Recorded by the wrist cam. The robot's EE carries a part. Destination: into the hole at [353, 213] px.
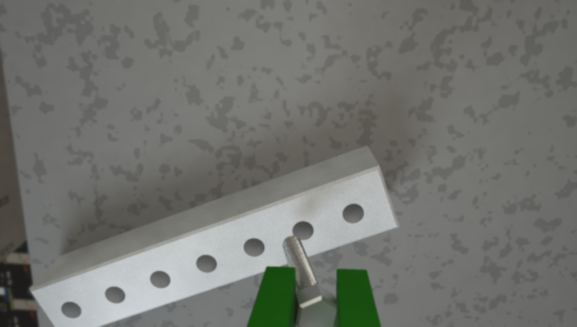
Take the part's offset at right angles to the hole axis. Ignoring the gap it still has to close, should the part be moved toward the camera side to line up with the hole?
Yes

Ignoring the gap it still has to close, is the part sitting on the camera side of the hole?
No

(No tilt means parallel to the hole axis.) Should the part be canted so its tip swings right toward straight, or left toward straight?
Right

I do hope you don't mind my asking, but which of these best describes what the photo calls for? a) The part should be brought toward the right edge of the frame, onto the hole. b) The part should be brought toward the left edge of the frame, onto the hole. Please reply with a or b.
a

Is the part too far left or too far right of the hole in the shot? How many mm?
Left, 27 mm

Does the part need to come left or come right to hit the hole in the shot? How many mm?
Right, 27 mm
